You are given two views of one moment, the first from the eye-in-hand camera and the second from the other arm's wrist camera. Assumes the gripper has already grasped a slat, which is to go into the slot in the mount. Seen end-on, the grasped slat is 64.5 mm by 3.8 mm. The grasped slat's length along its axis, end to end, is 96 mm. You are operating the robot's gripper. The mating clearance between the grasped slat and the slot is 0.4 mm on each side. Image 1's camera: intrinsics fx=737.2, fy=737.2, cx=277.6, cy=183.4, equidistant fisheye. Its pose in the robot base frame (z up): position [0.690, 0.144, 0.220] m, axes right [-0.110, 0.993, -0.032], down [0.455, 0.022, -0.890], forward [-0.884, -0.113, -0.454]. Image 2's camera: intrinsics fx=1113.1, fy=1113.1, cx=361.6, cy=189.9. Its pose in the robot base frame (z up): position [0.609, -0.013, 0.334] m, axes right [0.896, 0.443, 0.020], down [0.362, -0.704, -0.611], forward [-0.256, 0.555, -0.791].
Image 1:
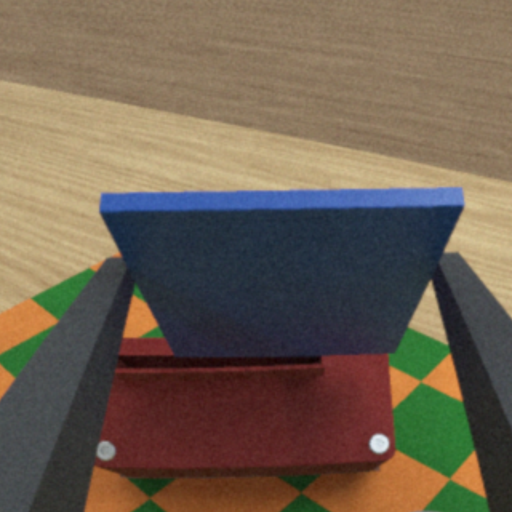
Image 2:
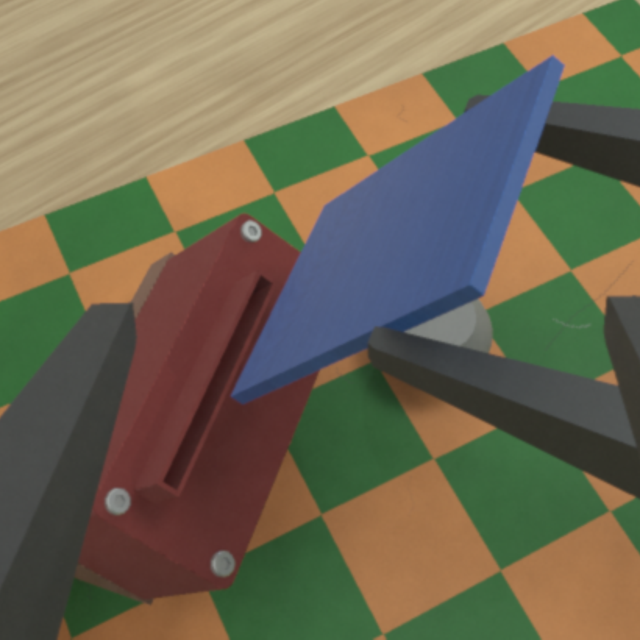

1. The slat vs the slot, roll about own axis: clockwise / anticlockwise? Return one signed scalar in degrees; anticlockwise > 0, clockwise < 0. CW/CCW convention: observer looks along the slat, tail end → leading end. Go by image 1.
-2

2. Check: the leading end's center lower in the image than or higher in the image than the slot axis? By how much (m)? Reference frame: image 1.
0.0004 m lower

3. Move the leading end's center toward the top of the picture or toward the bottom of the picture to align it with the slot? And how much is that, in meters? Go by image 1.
0.0004 m up

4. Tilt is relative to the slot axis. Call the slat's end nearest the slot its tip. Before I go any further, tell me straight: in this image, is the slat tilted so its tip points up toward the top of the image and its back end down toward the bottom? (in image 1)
No

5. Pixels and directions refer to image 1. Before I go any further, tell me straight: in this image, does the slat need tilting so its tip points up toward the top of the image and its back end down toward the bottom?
Yes
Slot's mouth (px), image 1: [217, 360]
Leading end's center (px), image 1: [284, 350]
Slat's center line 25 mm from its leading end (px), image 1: [284, 324]
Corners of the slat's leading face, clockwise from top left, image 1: [175, 344], [393, 341], [394, 353], [175, 357]
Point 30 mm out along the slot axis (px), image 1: [207, 337]
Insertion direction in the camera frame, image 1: [0.01, 0.44, 0.90]
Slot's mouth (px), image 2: [221, 375]
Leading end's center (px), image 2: [285, 298]
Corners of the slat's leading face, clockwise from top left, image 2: [323, 205], [333, 213], [242, 404], [230, 396]
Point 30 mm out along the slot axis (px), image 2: [281, 350]
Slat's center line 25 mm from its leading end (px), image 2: [335, 270]
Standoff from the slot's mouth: 0.0161 m
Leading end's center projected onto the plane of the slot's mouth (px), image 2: [254, 313]
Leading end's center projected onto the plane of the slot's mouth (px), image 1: [284, 362]

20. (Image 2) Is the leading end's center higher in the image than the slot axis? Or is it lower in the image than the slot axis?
Higher
